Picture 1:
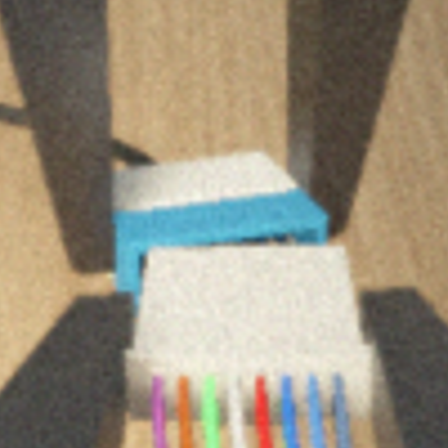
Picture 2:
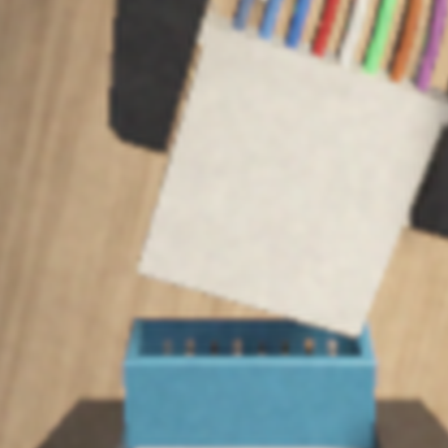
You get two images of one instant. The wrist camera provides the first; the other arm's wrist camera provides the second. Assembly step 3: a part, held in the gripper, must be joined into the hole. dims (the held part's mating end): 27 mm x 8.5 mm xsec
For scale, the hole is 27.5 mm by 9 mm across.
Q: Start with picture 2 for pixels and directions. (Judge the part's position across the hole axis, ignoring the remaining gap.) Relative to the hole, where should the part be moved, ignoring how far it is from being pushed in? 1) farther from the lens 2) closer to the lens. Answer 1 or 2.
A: 1

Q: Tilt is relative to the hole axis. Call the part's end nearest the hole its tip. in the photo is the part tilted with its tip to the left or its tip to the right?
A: left

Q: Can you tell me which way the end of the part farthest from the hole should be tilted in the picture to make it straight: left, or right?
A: Left

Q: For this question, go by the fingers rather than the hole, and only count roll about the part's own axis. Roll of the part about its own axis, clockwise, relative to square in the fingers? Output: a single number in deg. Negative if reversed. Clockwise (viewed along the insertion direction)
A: 0
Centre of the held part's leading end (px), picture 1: [247, 272]
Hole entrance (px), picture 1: [230, 268]
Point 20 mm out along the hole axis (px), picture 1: [275, 329]
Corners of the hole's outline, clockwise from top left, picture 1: [138, 253], [318, 227], [317, 281], [141, 309]
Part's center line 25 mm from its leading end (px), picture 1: [247, 370]
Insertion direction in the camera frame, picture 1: [-0.29, -0.37, 0.88]
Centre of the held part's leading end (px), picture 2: [248, 292]
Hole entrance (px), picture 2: [249, 338]
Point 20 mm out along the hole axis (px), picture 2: [249, 185]
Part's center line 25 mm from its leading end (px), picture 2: [316, 93]
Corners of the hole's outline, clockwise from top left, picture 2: [143, 322], [356, 322], [362, 355], [136, 355]
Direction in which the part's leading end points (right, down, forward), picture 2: [-0.30, 0.87, 0.39]
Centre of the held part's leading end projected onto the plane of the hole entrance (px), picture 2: [248, 348]
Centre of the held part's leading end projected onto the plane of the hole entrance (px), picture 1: [231, 252]
